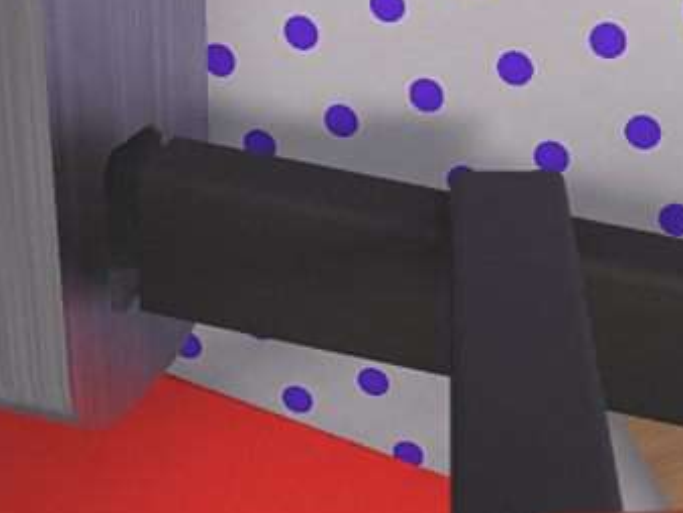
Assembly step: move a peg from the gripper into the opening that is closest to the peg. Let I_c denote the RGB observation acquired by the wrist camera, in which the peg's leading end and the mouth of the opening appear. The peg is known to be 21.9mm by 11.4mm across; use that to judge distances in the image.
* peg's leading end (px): (160, 223)
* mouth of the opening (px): (136, 219)
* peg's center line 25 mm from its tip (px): (345, 262)
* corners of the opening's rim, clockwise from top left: (104, 158), (159, 118), (165, 272), (113, 321)
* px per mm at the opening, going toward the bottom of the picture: 7.7
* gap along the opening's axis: 0.4 cm
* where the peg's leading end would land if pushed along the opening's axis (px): (131, 218)
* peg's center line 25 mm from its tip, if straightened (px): (343, 258)
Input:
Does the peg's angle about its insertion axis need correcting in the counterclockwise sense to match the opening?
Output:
No.
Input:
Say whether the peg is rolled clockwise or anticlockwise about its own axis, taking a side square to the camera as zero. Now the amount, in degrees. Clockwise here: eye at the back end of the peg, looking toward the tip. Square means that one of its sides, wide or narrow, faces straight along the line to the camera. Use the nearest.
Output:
anticlockwise, 35°
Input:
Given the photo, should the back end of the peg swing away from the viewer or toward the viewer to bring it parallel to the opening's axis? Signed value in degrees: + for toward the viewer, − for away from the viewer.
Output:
+3
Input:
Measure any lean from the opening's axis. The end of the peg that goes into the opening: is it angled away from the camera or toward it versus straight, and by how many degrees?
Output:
Toward the camera, 3°
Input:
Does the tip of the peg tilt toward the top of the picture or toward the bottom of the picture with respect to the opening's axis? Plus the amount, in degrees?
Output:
up, 1°
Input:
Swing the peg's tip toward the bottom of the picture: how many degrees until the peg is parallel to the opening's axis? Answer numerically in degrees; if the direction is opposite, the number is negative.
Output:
+1
